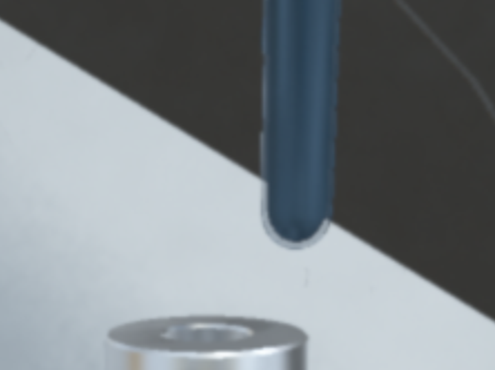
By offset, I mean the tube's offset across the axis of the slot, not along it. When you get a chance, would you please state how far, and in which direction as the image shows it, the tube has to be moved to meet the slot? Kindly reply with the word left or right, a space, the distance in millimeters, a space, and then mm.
left 10 mm

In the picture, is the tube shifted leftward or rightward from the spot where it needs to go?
It's shifted rightward.

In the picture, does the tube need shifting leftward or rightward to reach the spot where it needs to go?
It needs shifting leftward.

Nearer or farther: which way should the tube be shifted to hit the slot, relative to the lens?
Nearer

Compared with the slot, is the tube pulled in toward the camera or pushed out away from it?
Pushed out

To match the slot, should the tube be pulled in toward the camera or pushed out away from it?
Pulled in
